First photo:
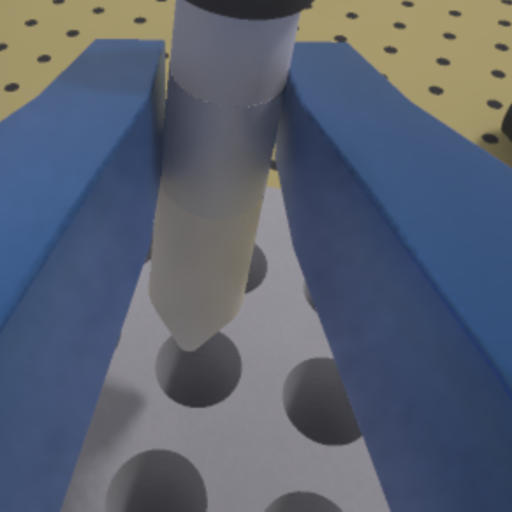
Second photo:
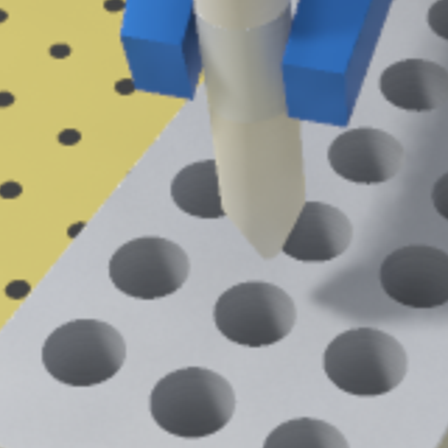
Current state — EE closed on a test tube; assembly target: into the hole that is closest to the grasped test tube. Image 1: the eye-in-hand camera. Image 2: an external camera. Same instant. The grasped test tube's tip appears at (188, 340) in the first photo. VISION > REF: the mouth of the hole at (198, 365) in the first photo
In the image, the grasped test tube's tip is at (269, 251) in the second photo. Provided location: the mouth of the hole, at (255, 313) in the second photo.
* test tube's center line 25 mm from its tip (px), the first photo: (206, 218)
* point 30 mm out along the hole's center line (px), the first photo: (199, 222)
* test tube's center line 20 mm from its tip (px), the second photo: (259, 157)
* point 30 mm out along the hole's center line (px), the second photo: (254, 186)
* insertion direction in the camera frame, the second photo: [0.00, 0.58, 0.82]
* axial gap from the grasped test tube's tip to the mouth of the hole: 11.2 mm
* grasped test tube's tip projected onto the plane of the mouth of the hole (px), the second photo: (268, 296)
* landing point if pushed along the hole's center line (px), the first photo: (189, 389)
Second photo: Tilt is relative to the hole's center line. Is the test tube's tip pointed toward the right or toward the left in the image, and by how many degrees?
Toward the right, 4.6°
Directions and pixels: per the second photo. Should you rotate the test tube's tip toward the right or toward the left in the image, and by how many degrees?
Toward the left, 4.6°
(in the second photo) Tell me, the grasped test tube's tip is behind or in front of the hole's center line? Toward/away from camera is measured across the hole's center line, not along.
behind
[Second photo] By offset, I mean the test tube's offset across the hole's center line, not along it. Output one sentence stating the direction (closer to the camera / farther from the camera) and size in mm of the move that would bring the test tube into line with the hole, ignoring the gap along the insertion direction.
Move it 3.5 mm closer to the camera.
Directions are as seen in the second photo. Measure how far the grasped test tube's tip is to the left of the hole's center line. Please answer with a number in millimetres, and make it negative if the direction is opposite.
-2.2
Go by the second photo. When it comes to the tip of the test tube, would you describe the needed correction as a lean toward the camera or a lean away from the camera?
Away
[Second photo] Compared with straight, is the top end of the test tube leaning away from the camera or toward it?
Away
